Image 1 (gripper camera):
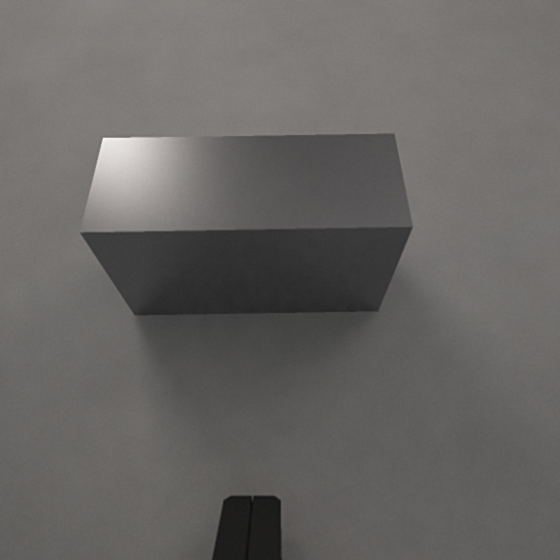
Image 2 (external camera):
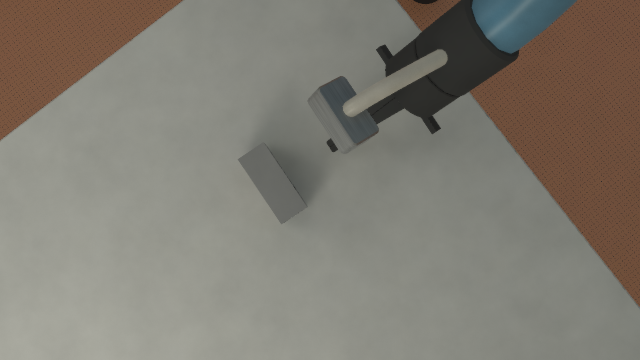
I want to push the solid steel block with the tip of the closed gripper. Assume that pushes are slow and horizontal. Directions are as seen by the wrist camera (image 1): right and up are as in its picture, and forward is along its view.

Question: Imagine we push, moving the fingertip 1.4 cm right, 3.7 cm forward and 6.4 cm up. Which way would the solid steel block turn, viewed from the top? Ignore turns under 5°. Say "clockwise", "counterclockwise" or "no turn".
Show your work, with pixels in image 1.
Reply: The push goes from (252, 501) to (303, 248).
In image 1, it goes mostly up.
The center of mass is at (253, 232). Projected to the push's height, it's at (255, 260).
The push's line passes right of the center of mass.
Pushing up, right of the center of mass, turns it counterclockwise.
Answer: counterclockwise

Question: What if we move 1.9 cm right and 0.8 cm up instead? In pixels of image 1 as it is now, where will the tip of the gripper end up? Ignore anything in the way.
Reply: (330, 467)

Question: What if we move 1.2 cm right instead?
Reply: (301, 501)
